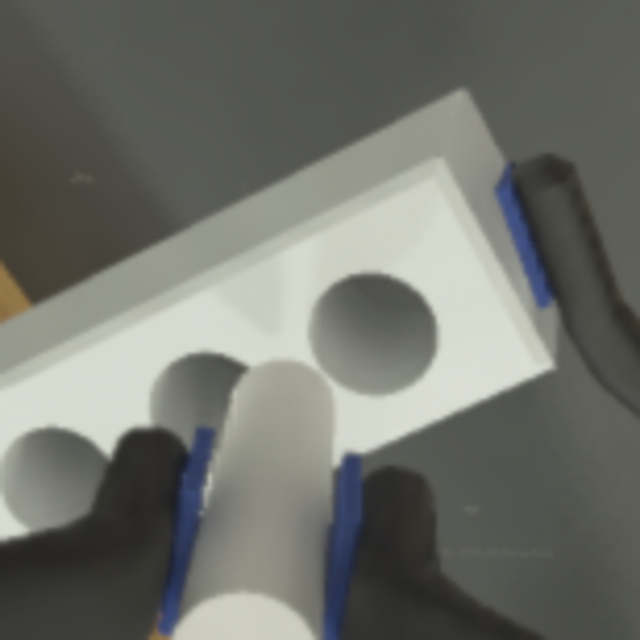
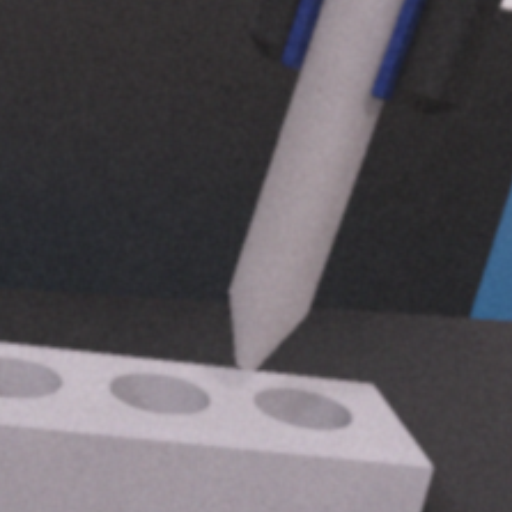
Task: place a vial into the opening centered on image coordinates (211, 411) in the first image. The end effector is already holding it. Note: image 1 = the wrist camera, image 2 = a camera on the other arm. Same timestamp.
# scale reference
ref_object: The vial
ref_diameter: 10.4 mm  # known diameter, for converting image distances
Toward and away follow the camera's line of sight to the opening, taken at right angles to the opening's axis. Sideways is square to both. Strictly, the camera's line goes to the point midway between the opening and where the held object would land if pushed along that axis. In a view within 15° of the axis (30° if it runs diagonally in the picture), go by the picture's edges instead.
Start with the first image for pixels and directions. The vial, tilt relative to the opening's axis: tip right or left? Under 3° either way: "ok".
Left

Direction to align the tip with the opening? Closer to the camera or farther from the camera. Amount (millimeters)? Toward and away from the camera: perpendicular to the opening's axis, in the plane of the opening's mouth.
Farther, 9 mm

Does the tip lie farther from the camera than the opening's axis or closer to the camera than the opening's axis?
Closer

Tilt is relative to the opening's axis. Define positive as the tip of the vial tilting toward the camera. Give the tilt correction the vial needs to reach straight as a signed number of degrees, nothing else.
5
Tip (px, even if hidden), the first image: [288, 379]
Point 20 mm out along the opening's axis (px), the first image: [167, 490]
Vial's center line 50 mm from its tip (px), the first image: [255, 590]
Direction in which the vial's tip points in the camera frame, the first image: [0.03, -0.27, 0.96]
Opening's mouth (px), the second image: [159, 393]
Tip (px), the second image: [245, 366]
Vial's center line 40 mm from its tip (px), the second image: [349, 65]
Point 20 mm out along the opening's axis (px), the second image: [184, 247]
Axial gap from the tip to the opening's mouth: 5 mm
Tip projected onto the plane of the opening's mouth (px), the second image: [239, 399]
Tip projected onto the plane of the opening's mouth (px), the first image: [296, 362]

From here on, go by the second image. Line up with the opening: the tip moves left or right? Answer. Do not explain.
Left
